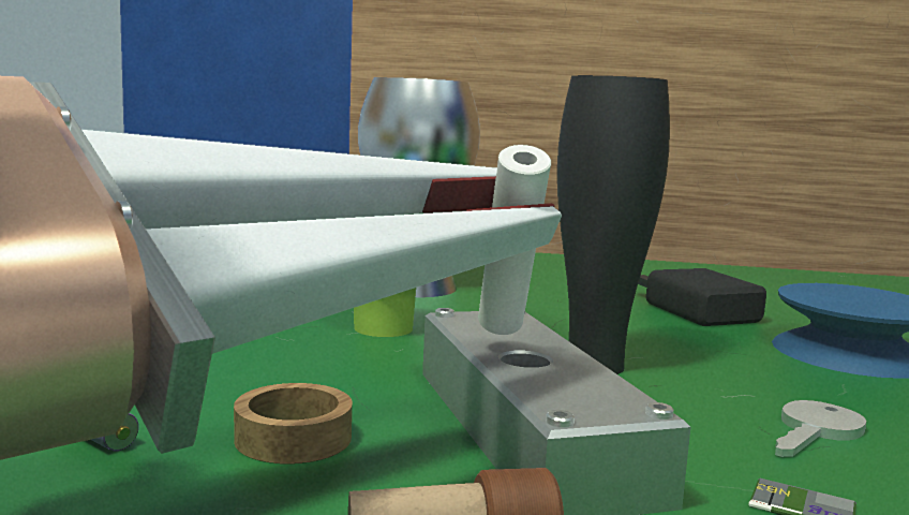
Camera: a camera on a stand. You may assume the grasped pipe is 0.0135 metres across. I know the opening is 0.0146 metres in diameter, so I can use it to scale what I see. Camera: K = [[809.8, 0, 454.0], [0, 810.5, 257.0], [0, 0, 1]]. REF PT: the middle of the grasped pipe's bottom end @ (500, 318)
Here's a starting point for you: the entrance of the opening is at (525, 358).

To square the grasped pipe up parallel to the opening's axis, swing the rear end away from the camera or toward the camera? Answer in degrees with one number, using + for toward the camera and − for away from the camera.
-28
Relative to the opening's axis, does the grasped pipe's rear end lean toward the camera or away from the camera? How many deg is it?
28 deg toward
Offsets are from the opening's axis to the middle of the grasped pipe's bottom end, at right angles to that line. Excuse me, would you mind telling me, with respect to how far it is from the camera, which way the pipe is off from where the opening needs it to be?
Too far from the camera
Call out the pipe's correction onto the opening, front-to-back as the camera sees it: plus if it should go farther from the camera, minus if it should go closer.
-6.9 mm
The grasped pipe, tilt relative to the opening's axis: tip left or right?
left
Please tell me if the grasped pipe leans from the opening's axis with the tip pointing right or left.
left
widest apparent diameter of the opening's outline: 50 px
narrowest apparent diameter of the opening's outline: 15 px
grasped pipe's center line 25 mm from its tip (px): (510, 254)
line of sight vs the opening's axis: 72 deg
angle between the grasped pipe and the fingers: 74 deg
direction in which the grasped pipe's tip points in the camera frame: [-0.07, 0.77, 0.63]
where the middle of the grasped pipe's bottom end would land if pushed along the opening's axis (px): (498, 349)
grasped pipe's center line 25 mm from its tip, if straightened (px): (505, 236)
